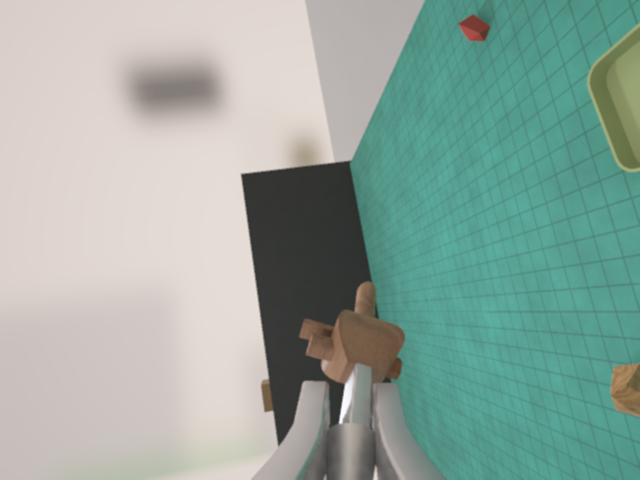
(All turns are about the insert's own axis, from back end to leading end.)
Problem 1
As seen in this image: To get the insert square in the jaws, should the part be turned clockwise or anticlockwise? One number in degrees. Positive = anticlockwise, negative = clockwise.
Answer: 16

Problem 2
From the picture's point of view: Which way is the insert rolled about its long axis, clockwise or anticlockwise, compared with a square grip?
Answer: clockwise

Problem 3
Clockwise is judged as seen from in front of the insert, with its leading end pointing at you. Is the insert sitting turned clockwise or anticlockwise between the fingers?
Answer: anticlockwise

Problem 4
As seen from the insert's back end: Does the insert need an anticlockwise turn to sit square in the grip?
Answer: yes
